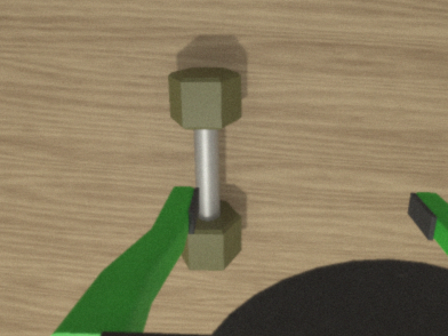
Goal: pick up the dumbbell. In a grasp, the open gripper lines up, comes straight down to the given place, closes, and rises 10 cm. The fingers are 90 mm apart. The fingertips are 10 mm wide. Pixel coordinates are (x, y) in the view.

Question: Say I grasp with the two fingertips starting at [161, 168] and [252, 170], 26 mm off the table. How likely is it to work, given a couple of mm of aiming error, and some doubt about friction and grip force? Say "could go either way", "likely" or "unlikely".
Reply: could go either way
